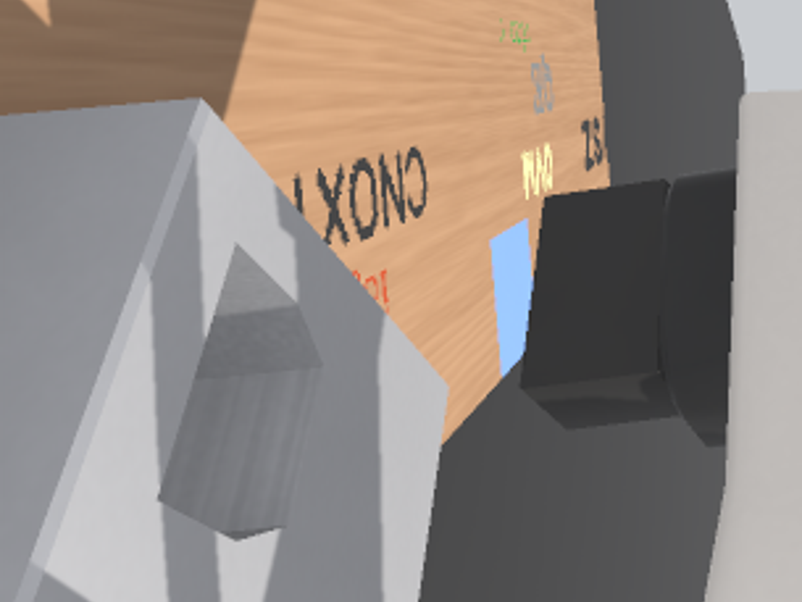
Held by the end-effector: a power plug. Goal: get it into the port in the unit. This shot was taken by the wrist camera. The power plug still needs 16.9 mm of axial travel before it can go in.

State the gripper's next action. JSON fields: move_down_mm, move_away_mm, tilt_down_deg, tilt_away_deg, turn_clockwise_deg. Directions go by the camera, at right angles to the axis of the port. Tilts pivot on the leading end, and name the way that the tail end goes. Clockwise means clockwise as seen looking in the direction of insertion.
{"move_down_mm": 3.3, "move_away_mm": -13.3, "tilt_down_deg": 2, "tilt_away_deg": 8, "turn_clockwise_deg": 0}
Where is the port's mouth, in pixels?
(258, 405)
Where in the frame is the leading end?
(566, 326)
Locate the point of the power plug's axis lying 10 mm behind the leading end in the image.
(689, 310)
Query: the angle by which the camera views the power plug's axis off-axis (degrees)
69
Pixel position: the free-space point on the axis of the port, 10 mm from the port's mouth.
(413, 389)
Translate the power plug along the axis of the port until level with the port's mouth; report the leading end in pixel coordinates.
(349, 348)
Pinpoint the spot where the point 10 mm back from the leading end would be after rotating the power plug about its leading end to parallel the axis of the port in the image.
(692, 314)
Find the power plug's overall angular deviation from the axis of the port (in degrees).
8
